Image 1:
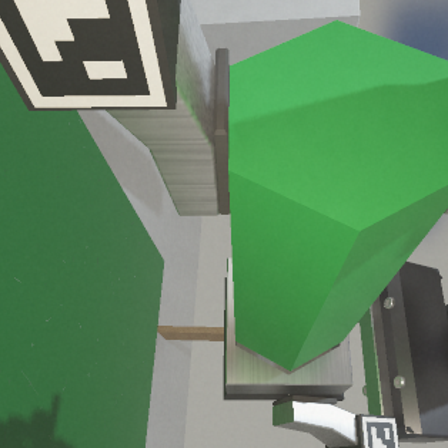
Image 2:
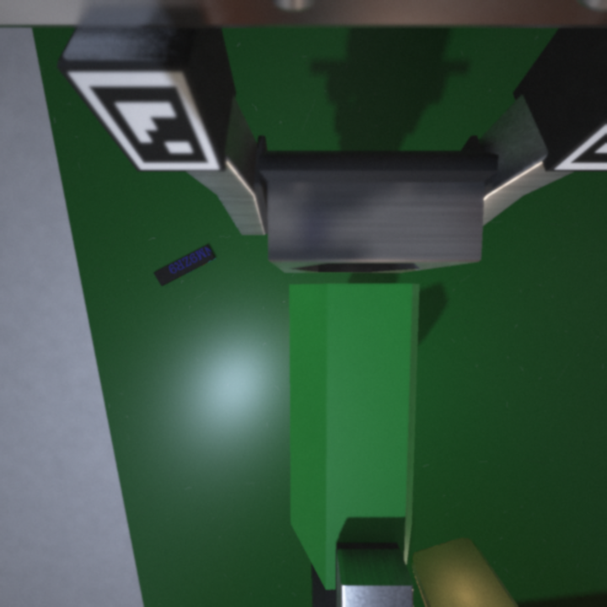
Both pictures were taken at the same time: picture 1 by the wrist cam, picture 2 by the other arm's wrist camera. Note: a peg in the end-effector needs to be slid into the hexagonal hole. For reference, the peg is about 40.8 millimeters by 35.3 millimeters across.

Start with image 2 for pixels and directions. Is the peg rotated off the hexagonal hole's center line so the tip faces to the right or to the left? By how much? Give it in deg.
0°
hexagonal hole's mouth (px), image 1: x=286, y=317
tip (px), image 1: x=287, y=312
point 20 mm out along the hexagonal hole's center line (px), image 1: x=293, y=293
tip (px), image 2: x=354, y=284
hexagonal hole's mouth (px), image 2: x=354, y=268
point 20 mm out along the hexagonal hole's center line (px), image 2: x=353, y=332
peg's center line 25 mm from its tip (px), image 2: x=353, y=362
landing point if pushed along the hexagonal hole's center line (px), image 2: x=354, y=268
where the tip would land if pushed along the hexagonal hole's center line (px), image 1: x=286, y=317
